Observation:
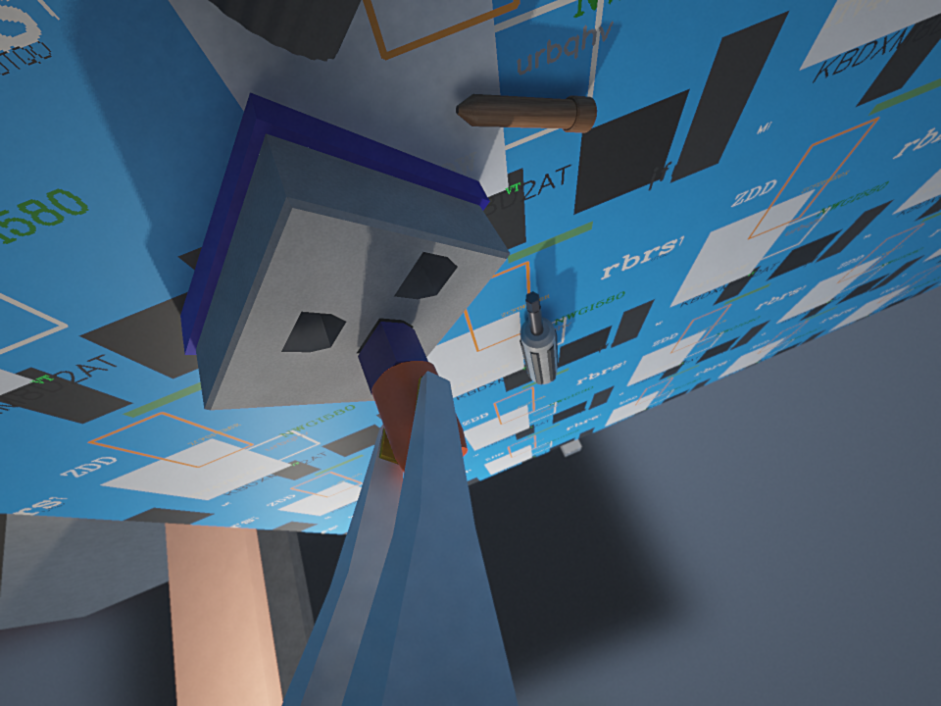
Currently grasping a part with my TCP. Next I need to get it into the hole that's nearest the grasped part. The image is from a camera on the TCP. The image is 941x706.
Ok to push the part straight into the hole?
Yes. It's lined up and straight, so guide it straight in.
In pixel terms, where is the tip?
(387,339)
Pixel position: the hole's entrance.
(386,337)
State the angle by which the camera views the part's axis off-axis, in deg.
57°
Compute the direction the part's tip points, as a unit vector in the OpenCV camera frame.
[-0.40, -0.79, 0.47]
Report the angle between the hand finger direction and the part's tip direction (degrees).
29°
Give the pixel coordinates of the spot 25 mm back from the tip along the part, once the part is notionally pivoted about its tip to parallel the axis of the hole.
(414,405)
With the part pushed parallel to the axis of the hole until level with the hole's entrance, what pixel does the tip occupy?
(386,337)
